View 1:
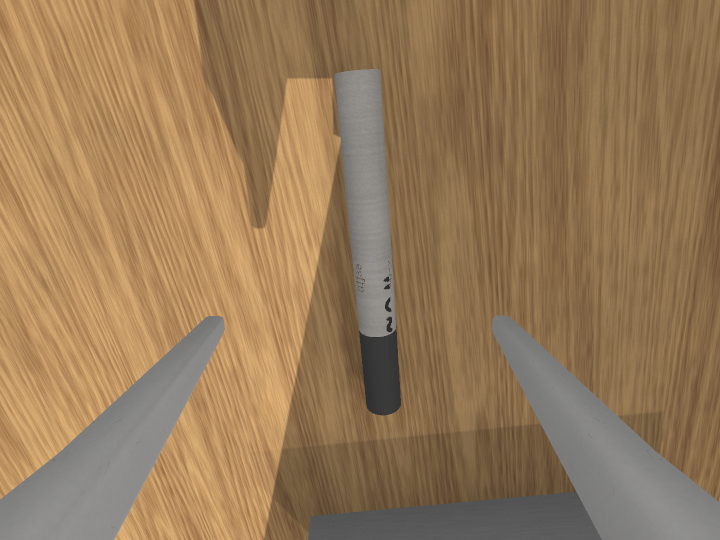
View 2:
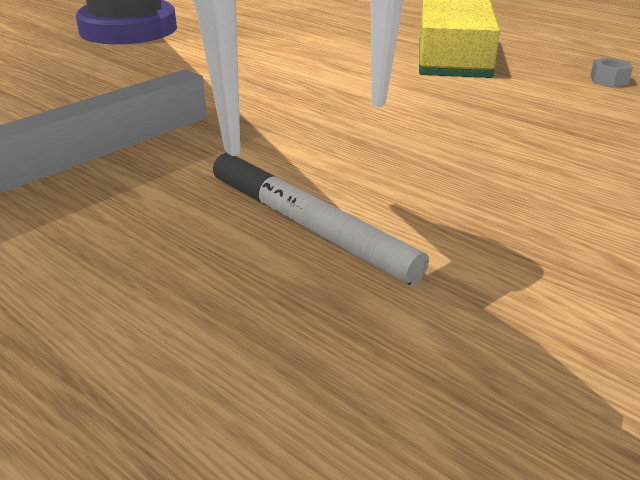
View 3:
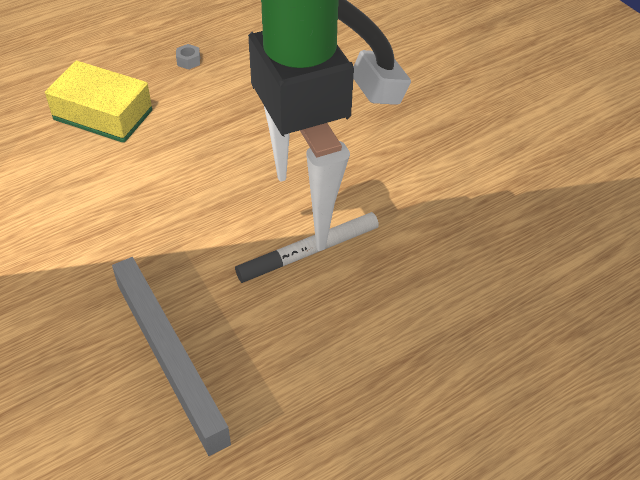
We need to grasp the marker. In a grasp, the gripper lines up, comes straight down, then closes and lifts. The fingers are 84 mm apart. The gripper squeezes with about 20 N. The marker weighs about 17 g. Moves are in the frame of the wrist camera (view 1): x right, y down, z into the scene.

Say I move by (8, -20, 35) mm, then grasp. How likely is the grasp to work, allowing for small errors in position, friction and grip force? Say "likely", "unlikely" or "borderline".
borderline

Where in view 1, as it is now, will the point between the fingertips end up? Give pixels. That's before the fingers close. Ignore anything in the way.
(378, 262)

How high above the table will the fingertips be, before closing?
11 mm

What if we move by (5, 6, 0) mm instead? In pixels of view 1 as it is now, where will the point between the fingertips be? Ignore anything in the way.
(373, 342)

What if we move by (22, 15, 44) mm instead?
(410, 345)
